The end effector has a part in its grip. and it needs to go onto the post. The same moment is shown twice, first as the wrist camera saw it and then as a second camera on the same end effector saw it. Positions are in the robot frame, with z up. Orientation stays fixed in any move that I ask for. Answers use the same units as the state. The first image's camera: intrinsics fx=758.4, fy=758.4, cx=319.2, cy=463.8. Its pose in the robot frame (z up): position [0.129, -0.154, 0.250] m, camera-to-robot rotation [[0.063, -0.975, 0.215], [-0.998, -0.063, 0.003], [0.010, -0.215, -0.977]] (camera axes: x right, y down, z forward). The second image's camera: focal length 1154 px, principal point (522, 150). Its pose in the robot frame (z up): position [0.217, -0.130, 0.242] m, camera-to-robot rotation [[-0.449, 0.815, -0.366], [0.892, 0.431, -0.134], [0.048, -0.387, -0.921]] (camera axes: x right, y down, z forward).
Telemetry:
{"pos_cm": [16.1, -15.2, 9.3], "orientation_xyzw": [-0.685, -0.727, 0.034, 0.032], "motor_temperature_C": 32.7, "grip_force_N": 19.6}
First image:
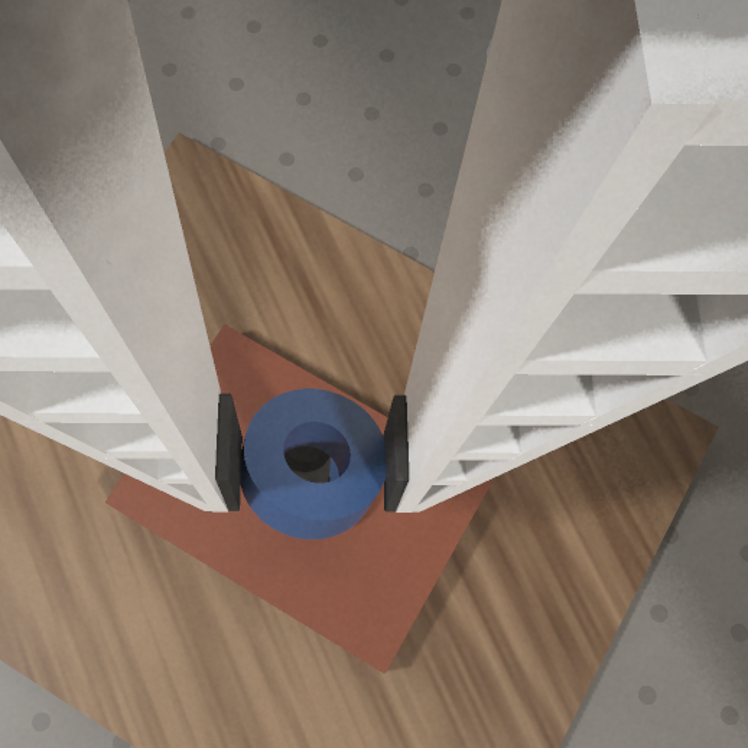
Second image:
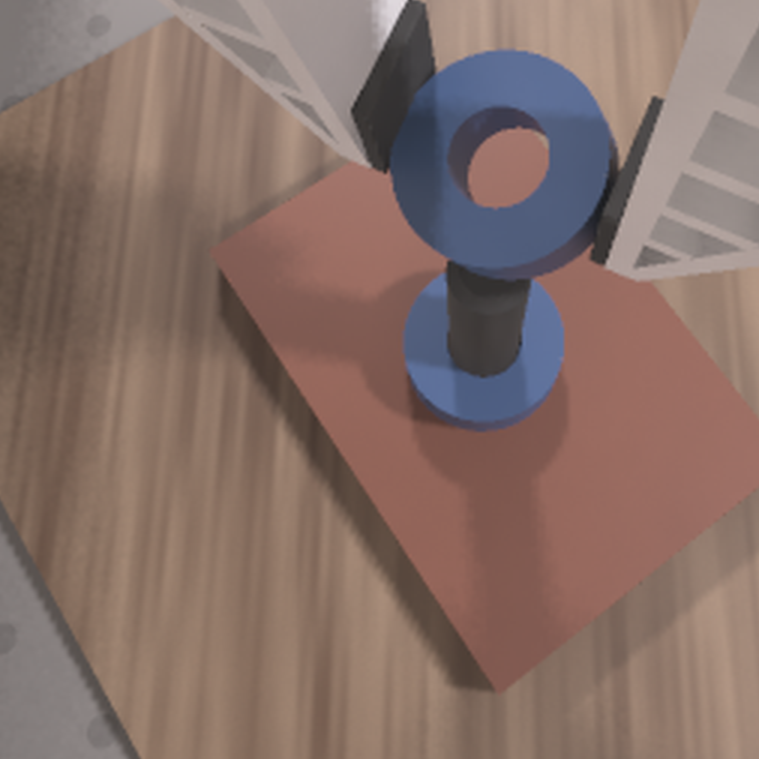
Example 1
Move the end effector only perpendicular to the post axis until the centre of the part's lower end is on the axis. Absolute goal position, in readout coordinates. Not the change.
[17.1, -15.1, 9.3]
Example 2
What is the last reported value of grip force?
19.6 N
